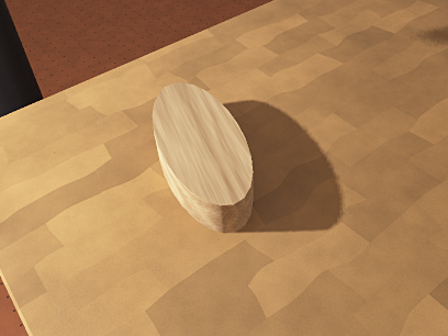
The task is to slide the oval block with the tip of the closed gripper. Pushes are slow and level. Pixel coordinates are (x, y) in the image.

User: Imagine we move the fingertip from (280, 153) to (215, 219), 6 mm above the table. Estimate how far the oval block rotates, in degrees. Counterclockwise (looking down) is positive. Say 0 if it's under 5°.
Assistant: -36
